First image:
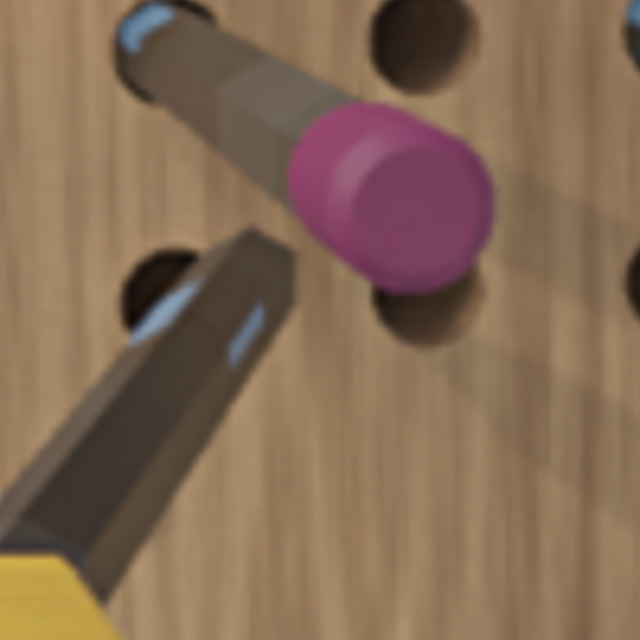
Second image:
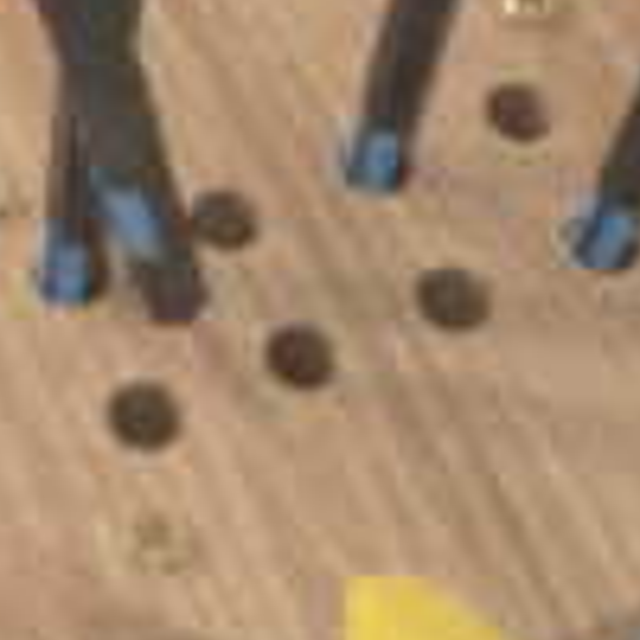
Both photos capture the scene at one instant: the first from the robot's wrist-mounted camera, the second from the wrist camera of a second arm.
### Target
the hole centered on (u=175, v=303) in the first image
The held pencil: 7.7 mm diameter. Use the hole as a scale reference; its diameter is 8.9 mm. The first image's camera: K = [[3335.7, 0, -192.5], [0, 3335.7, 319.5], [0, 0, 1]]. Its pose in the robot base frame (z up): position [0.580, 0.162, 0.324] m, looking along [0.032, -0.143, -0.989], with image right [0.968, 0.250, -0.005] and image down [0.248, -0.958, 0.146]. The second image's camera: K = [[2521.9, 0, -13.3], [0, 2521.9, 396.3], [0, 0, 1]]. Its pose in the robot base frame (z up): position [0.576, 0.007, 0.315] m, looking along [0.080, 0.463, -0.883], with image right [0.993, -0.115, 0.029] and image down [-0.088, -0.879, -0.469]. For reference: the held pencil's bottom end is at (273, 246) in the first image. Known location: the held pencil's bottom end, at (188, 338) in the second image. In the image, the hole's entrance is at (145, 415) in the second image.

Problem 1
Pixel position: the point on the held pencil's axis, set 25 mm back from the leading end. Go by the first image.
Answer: (227, 309)

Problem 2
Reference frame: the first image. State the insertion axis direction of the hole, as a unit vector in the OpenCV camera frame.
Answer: [0.00, -0.15, 0.99]

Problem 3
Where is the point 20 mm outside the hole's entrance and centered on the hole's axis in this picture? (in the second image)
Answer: (161, 327)

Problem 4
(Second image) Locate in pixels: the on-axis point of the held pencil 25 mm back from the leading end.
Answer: (159, 252)

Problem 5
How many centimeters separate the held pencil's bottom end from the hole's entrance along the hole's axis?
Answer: 0.50 cm

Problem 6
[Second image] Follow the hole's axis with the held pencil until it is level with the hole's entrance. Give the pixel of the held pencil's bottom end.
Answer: (183, 359)

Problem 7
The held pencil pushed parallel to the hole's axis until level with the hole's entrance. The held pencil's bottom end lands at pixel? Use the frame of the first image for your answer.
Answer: (265, 239)

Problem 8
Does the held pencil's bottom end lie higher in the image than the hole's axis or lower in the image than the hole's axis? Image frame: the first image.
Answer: higher

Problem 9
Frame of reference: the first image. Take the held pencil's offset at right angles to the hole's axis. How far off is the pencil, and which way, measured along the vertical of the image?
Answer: 5.1 mm toward the top

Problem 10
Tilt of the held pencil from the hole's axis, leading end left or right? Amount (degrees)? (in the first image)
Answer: right, 15°

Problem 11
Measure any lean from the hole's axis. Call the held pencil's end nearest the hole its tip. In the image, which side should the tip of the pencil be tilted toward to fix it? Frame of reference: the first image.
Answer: Left

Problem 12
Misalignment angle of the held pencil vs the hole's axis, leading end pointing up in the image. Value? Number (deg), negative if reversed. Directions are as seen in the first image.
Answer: 3

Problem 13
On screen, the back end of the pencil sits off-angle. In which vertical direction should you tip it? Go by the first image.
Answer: Up

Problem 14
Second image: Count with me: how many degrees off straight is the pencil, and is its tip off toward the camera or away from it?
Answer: 11 degrees, away from the camera.

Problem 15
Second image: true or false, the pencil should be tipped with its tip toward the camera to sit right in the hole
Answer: true
